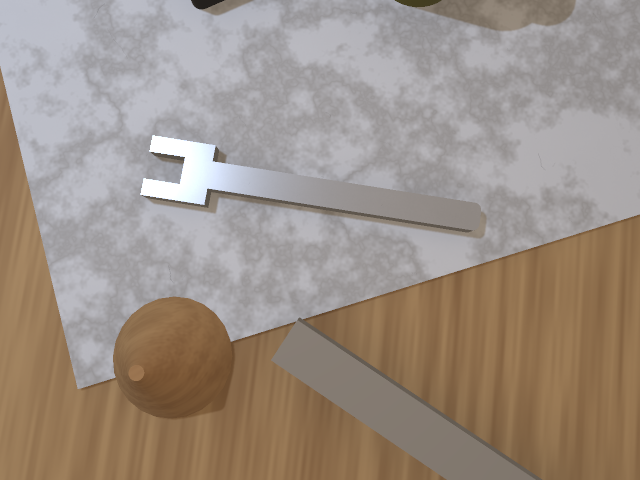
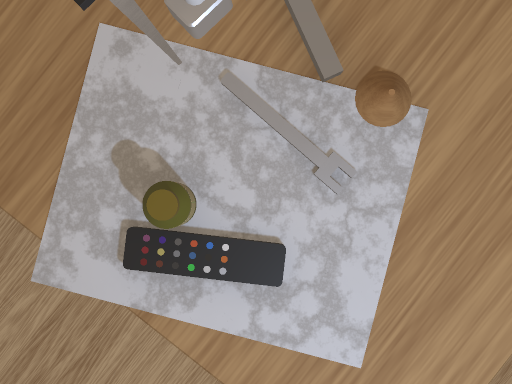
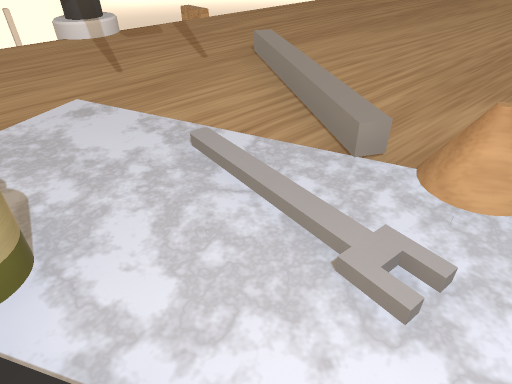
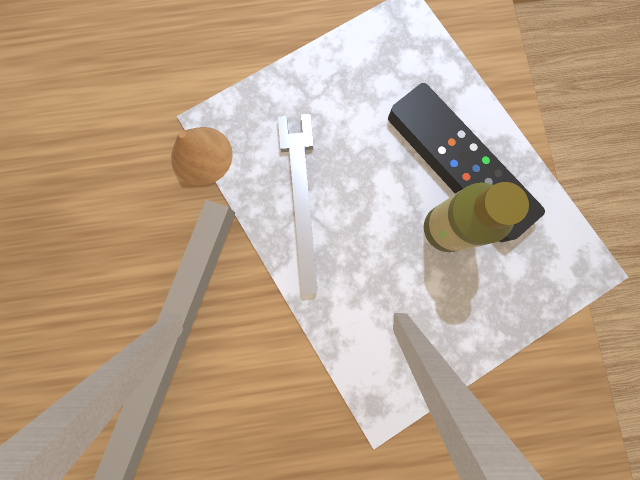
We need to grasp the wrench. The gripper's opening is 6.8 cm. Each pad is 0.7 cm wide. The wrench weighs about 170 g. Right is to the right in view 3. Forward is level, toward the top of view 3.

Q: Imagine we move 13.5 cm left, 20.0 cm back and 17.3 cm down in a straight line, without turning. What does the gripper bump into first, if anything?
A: The bottle
